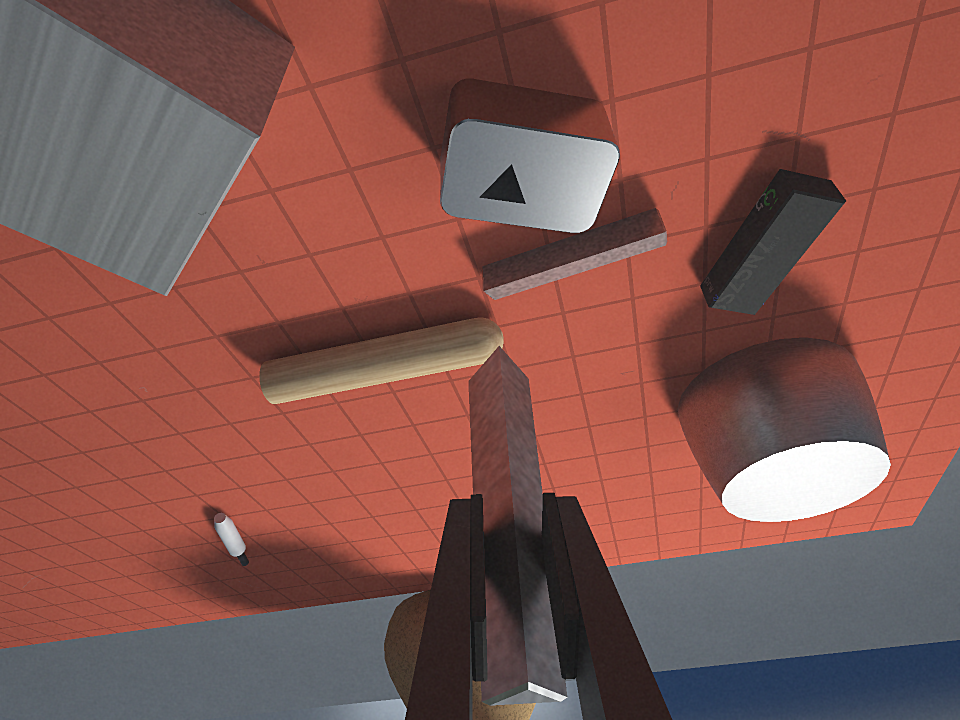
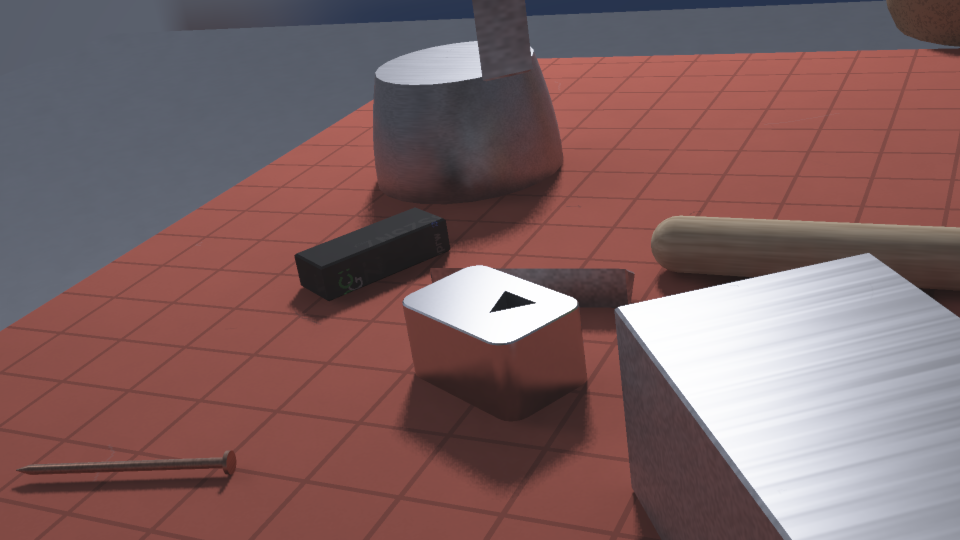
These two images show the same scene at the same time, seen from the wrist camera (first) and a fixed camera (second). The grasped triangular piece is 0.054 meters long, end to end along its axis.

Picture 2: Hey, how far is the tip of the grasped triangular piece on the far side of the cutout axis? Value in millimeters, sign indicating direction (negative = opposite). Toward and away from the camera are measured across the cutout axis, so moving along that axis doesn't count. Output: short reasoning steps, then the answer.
Picture 2: leading end at (502, 74), cutout at (510, 302)
Picture 1: leading end at (498, 366), cutout at (505, 188)
Let g be the gap along the axis, d the offset away from picture 2's camera, and s the offset to the right in picture 2
s ≈ 4.8 mm
In picture 2 it looks 46.7 mm out along the axis: 0.9 g + 0.44 d = 46.7
In picture 1 it looks -4.7 mm across the axis (right is positive): 0.56 d - 0.83 s = -4.7
Solving: g = 52.5 mm, d = -1.3 mm
Answer: -1.3
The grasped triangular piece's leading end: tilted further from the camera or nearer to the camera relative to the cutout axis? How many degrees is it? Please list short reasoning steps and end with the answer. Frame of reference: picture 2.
If it were straight, the grasped triangular piece would be seen about 76° from end-on
It's seen about 77° from end-on
Its tail end leans 77 - 76 = 1° further from the camera, so its leading end points nearer to the camera
Answer: 1° nearer
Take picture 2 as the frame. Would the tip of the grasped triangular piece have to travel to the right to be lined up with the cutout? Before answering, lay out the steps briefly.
Leading end at (502, 74), cutout at (510, 302)
Gap along the axis ≈ 52.6 mm
Pushed straight in, it lands at (532, 301)
Its miss has a component of 21.4 px to the right
Scale that way ≈ 4.42 px/mm
Offset = 21.4 / 4.42 = 4.8 mm
Answer: no
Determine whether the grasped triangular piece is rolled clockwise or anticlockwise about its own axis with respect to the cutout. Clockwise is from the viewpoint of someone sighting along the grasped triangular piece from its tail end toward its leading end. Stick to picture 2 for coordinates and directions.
anticlockwise
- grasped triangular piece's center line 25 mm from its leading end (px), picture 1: (508, 491)
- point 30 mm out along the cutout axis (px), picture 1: (514, 273)
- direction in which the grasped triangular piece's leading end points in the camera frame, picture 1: [-0.05, -0.77, 0.64]
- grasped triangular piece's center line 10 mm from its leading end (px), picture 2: (496, 26)
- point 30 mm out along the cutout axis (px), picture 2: (493, 178)
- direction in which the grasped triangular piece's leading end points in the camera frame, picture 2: [0.13, 0.91, 0.39]
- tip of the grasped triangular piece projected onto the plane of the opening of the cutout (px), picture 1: (486, 197)
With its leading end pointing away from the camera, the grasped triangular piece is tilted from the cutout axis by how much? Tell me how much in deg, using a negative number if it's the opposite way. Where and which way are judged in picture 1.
-1
